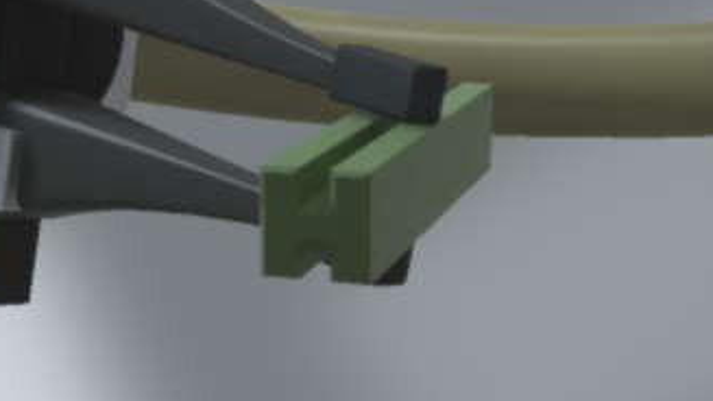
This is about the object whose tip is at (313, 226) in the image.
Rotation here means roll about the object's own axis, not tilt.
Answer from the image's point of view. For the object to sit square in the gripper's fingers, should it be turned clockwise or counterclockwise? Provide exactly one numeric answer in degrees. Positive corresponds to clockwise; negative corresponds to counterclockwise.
+9.5

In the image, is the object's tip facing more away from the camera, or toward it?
toward

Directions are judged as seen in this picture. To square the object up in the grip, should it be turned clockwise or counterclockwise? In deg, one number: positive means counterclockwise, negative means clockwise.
-9.5

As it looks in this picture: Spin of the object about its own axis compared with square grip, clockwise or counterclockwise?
counterclockwise

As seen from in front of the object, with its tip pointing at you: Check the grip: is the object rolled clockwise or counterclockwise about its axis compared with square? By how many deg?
counterclockwise, 9.5°
